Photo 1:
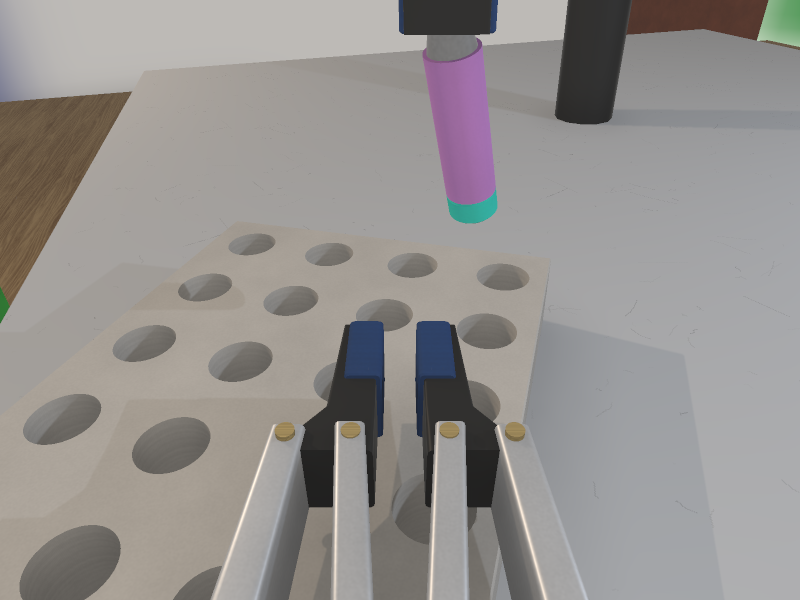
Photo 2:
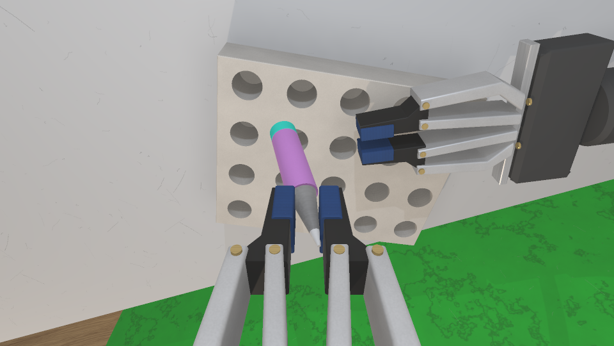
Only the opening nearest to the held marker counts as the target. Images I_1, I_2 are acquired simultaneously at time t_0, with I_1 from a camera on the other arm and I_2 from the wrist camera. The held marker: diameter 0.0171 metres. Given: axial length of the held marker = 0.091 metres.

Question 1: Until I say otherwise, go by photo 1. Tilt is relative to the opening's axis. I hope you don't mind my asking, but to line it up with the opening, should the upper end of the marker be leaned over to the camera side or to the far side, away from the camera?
Far side

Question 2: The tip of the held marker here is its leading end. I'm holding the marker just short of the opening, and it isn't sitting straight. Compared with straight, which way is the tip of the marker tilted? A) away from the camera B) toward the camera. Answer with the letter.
A

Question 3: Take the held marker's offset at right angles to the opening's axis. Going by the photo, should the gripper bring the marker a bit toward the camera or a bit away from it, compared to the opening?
A bit toward the camera, 12 mm.

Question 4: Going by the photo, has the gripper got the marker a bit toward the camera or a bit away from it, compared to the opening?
A bit away from the camera, 12 mm.

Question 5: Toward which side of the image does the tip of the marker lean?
Right

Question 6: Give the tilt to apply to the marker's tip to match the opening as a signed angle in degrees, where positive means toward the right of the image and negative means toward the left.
-8°

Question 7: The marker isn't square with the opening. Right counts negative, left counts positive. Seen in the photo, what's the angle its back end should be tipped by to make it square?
-8°

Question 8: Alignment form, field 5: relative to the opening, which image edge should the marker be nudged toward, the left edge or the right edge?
Right edge

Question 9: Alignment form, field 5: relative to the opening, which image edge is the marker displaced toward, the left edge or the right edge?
Left edge

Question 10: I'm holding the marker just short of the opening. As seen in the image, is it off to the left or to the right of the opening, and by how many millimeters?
To the left, 7 mm
